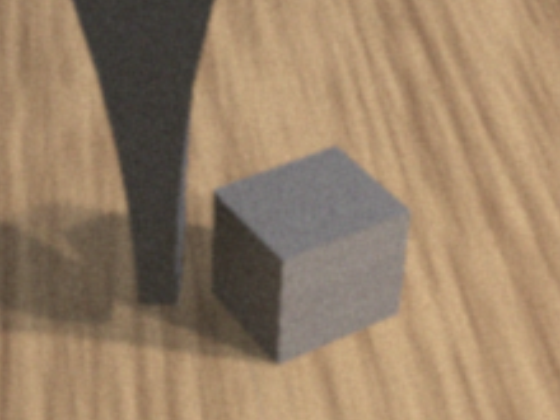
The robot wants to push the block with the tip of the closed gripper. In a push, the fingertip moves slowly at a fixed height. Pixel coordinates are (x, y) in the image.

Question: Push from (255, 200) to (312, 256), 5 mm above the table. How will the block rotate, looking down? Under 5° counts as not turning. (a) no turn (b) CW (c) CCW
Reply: b
